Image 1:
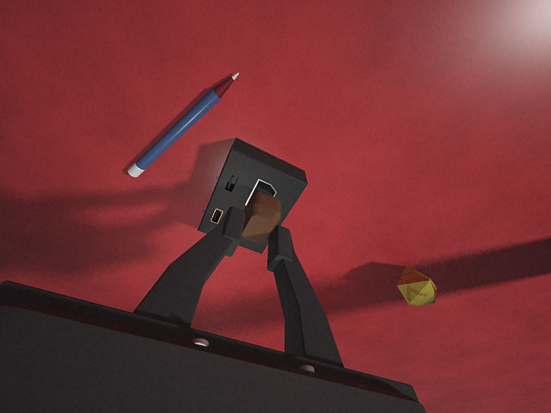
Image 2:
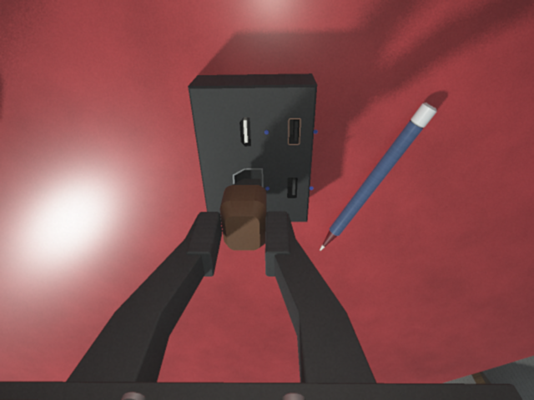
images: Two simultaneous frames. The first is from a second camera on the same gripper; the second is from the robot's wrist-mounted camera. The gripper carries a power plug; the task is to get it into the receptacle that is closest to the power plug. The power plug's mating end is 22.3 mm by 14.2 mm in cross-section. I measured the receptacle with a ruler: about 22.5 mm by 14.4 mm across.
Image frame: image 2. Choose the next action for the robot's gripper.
It's lined up and straight, so guide it straight in.
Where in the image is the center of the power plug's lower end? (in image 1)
(261, 203)
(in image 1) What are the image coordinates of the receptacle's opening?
(261, 196)
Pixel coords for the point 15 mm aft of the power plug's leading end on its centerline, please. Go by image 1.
(259, 216)
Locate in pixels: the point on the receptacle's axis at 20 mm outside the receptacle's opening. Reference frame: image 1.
(259, 212)
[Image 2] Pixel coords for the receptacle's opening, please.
(248, 188)
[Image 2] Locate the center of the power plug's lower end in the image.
(247, 197)
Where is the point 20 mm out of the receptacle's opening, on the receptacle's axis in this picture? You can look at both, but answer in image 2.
(246, 210)
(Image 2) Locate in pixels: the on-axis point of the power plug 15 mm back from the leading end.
(245, 215)
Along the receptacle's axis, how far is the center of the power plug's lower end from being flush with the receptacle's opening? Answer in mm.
9 mm
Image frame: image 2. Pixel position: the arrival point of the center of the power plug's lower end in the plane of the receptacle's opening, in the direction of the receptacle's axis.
(248, 188)
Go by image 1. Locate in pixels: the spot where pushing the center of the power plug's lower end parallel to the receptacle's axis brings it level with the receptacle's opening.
(261, 196)
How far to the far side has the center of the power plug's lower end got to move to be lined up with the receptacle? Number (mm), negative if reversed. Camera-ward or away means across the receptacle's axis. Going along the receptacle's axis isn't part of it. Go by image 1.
0
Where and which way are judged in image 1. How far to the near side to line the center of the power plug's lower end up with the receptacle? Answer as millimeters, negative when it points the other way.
0
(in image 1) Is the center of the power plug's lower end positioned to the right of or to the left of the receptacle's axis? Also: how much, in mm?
0 mm
